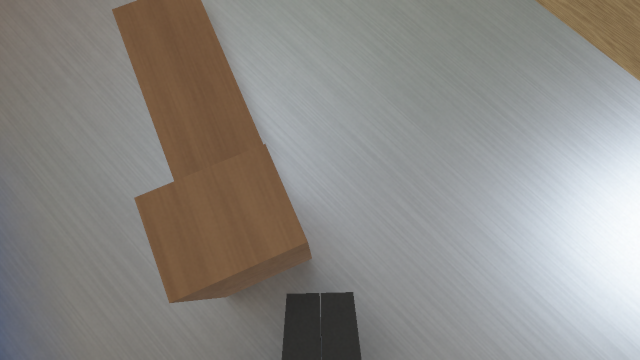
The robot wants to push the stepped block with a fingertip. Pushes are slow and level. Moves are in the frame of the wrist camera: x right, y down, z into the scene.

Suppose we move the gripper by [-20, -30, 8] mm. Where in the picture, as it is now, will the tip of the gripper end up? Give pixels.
[267, 228]

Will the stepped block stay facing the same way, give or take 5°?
Yes.

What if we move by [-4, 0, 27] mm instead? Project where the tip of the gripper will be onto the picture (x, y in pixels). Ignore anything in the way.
[310, 293]

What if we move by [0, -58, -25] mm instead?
[320, 147]

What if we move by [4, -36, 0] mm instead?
[332, 215]

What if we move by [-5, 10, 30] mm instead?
[307, 313]
